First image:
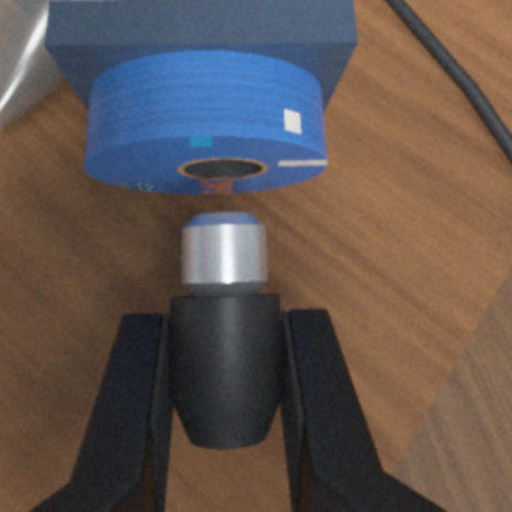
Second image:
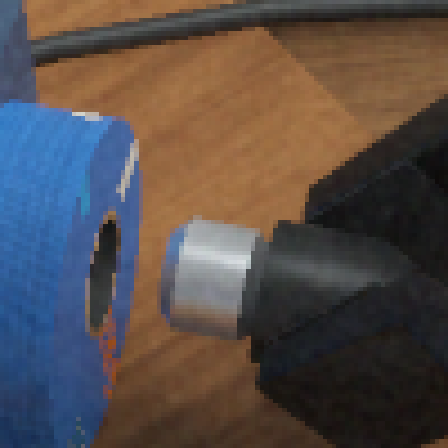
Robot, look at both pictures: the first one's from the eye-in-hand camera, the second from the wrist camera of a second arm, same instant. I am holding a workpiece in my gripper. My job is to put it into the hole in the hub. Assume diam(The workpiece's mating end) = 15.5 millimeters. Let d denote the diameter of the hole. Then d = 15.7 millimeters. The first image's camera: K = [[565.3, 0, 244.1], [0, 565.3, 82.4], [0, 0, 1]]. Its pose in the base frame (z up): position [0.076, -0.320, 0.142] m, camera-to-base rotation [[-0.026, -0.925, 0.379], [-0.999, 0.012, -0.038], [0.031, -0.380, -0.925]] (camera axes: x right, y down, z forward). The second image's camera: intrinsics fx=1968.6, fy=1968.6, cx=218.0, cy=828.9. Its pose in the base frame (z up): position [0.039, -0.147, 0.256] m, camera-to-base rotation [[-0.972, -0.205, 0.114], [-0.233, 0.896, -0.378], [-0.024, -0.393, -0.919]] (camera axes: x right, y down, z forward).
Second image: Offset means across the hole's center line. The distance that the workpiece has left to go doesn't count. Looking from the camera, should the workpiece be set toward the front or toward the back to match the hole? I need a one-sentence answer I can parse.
It should be set toward the back.
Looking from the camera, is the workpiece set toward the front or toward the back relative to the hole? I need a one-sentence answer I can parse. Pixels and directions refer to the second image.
It is set toward the front.
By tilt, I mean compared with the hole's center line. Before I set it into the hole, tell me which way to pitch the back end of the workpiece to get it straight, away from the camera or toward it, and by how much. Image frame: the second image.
Toward the camera by 3°
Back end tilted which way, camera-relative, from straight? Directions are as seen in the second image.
Away from the camera.
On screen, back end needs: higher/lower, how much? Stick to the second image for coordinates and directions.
Higher, 2°
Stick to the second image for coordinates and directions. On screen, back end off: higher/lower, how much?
Lower, 2°
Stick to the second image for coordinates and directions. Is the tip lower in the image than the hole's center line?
No
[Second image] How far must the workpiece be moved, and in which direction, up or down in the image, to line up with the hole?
2 mm down
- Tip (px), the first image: (223, 215)
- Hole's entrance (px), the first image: (223, 169)
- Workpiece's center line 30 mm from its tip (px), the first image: (227, 396)
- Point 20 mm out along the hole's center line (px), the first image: (224, 275)
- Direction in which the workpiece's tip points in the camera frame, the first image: [-0.03, -0.95, 0.32]
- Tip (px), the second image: (167, 270)
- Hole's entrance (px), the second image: (103, 274)
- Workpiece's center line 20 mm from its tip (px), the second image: (307, 299)
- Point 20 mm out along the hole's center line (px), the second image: (240, 299)
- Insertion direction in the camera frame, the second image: [-0.97, -0.20, 0.11]
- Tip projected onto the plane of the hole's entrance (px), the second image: (101, 258)
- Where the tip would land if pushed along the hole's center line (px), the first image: (222, 165)
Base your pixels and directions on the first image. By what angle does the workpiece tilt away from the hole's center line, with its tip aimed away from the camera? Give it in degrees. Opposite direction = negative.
-4
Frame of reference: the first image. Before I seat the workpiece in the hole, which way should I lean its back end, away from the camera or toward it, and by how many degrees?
Toward the camera, by 4 degrees.
